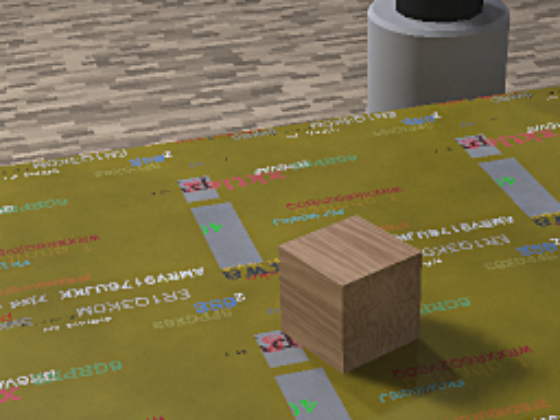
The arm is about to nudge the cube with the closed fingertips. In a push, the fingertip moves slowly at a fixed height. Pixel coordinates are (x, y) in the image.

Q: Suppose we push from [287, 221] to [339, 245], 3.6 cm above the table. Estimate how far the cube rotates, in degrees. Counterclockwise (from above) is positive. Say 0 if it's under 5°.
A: -14
